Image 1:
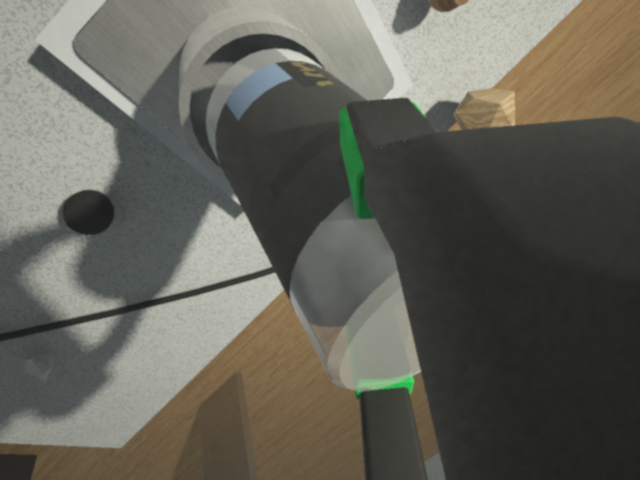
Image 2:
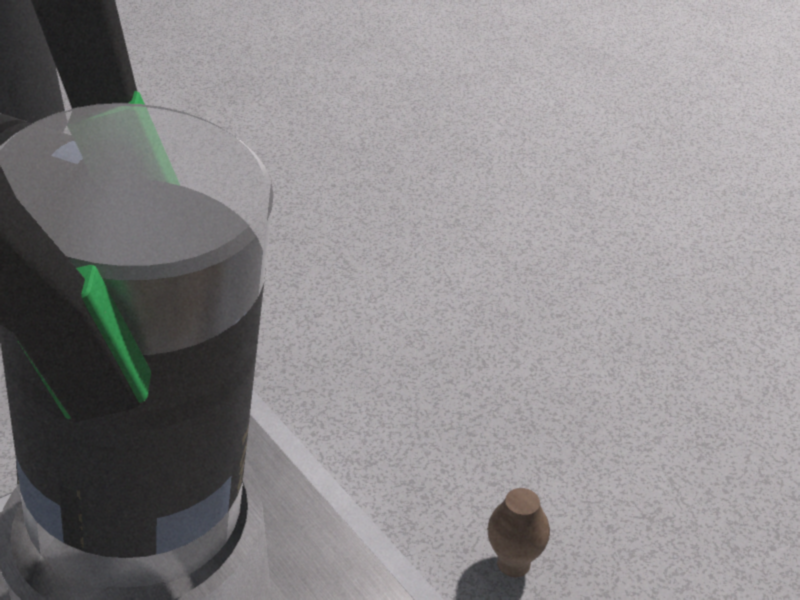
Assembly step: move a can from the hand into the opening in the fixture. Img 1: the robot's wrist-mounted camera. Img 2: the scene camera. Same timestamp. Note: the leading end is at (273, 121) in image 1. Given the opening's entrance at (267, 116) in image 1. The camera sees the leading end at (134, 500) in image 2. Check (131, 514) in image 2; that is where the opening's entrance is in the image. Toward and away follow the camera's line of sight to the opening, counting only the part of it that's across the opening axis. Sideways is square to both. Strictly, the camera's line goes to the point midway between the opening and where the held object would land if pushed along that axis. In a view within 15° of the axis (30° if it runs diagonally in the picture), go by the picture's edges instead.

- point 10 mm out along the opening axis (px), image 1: (271, 124)
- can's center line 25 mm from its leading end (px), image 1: (294, 146)
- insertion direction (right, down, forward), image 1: [-0.30, -0.61, 0.73]
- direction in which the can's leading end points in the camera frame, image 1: [-0.44, -0.63, 0.64]
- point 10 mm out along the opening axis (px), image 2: (126, 492)
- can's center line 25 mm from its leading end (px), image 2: (134, 446)
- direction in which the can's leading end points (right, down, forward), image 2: [-0.17, 0.72, 0.68]
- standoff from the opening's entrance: 6 mm
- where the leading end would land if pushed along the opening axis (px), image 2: (137, 514)
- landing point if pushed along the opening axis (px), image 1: (270, 116)
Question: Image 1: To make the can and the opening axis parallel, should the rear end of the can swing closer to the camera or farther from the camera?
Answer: closer
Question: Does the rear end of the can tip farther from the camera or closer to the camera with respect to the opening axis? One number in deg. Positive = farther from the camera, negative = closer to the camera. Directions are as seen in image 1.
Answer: 7
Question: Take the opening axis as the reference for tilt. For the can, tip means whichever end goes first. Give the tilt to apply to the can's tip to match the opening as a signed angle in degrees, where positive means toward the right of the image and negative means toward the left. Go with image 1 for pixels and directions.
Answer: +6°
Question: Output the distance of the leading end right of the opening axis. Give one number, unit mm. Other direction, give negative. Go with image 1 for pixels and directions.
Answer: 2
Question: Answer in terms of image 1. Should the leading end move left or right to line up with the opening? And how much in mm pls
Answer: 2 mm left
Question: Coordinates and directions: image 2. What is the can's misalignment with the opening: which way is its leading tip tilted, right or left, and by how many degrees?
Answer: Left, 7 degrees
